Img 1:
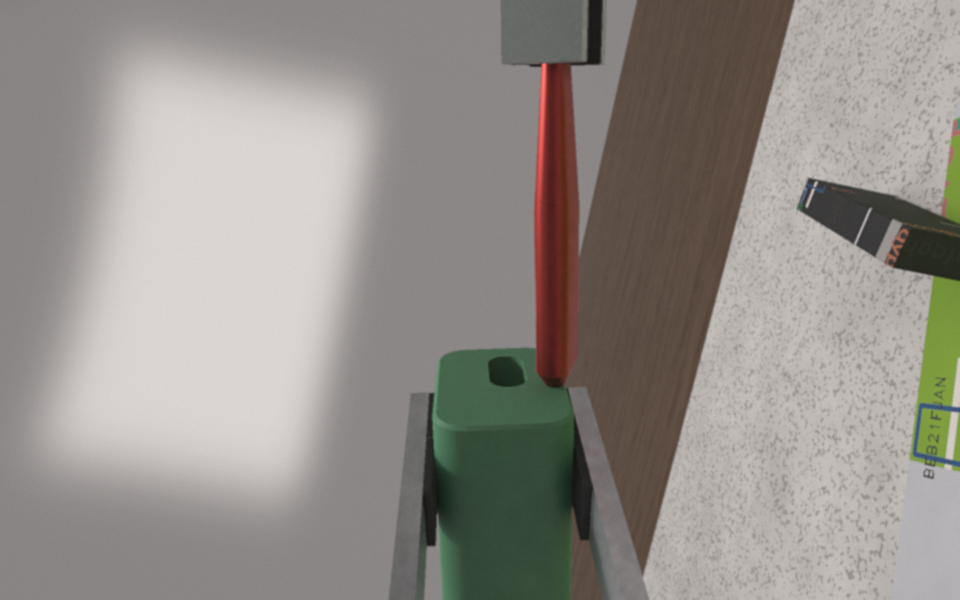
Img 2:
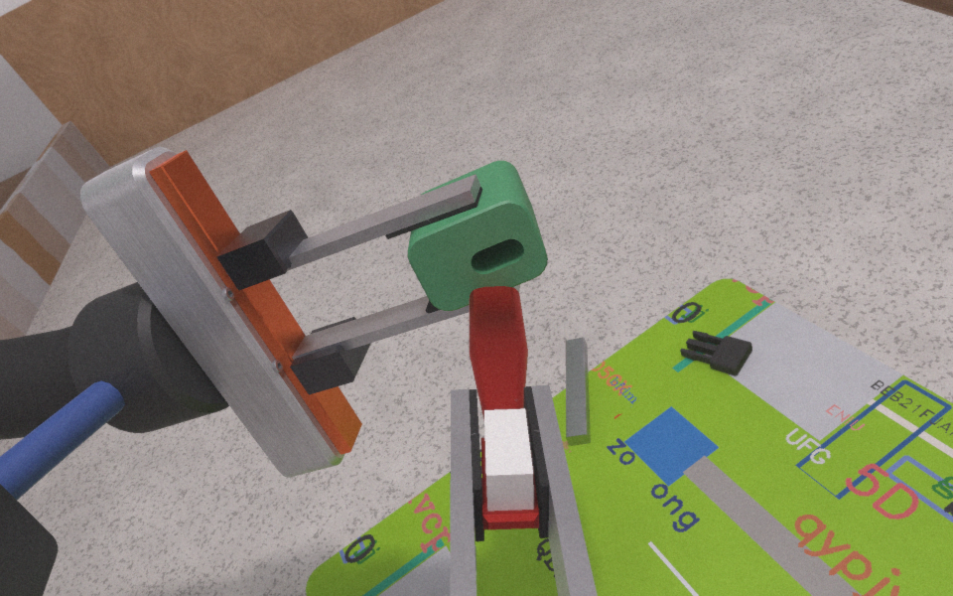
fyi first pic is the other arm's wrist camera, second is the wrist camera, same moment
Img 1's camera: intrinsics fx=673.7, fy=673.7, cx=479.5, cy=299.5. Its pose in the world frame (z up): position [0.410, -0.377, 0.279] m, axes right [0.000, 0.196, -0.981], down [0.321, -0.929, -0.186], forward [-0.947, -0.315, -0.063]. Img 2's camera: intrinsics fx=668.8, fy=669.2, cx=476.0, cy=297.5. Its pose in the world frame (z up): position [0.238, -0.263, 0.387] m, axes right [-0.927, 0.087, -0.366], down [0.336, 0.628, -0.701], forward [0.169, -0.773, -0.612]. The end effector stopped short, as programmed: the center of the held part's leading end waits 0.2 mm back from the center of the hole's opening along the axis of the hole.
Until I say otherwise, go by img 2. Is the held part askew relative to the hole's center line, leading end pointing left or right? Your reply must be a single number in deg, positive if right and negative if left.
1
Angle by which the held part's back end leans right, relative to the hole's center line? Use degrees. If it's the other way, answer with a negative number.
-1
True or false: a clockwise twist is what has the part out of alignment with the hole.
True
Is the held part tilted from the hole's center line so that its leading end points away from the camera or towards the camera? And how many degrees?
Away, 1°
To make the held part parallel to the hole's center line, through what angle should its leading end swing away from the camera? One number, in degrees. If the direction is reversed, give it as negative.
-1
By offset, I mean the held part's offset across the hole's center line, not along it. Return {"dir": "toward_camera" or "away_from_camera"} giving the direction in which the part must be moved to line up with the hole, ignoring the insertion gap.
{"dir": "toward_camera"}
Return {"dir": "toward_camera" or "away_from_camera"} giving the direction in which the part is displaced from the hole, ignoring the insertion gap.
{"dir": "away_from_camera"}
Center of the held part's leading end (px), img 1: [558, 378]
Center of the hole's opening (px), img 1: [506, 370]
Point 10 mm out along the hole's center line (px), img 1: [506, 331]
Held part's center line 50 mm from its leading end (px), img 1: [556, 155]
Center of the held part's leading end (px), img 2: [494, 292]
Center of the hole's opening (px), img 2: [497, 256]
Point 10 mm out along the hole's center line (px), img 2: [499, 269]
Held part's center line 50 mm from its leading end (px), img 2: [500, 372]
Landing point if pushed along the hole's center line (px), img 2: [494, 291]
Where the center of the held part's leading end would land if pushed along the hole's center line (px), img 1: [557, 379]
